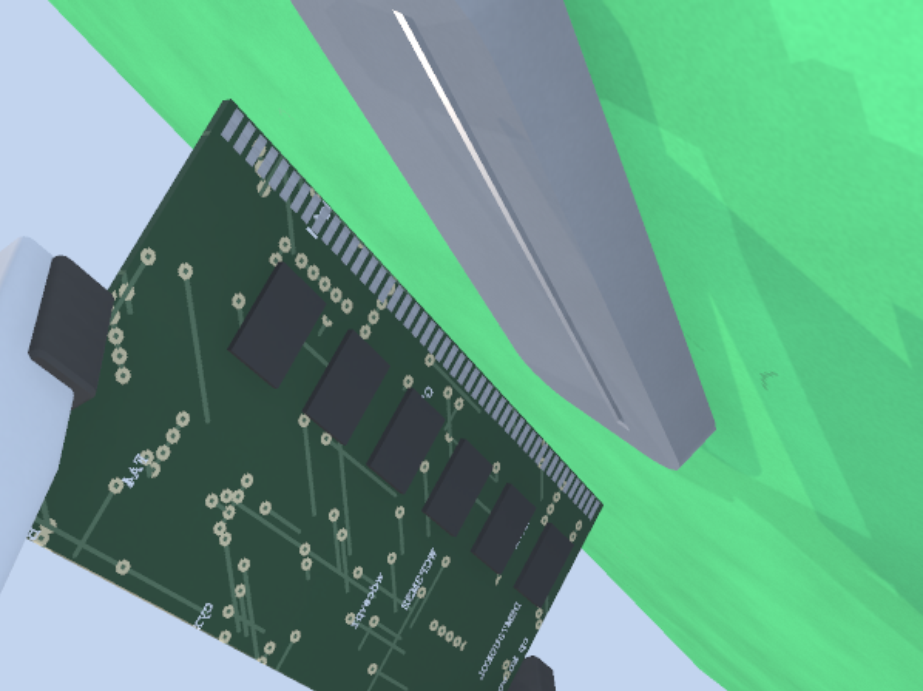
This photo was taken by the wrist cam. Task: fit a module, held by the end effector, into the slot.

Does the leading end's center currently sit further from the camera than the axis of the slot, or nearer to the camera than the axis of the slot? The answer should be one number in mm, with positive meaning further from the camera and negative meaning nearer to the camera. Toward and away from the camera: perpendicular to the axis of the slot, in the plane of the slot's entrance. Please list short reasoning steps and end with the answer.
Leading end at x=457, y=348, slot at x=543, y=278
Gap along the axis ≈ 17.3 mm
Pushed straight in, it lands at x=539, y=257
Its miss has a component of 12.1 px nearer to the camera
Scale that way ≈ 1.87 px/mm
Offset = 12.1 / 1.87 = 6.5 mm
Answer: -6.5
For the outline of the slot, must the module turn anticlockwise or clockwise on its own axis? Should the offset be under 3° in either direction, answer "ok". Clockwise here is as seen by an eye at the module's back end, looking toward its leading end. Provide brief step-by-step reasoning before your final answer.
Across its leading end, its midline runs from x=242, y=114 to x=594, y=496
Matched to the slot, that would run from x=299, y=113 to x=549, y=483
So it's rolled about 12° anticlockwise
Answer: Clockwise
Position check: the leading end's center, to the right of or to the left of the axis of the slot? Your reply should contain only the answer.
Left
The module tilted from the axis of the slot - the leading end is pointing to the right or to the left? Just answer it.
Left
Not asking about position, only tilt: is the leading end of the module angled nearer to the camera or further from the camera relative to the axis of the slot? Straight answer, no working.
Further
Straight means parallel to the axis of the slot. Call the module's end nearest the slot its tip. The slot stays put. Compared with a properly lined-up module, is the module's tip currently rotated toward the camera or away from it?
The tip is rotated 12° away from the camera.
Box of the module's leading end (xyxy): [238, 114, 598, 497]
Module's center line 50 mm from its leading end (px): x=290, y=650
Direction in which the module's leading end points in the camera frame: [0.48, -0.87, 0.12]
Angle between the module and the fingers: 38°
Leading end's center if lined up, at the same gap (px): x=465, y=364
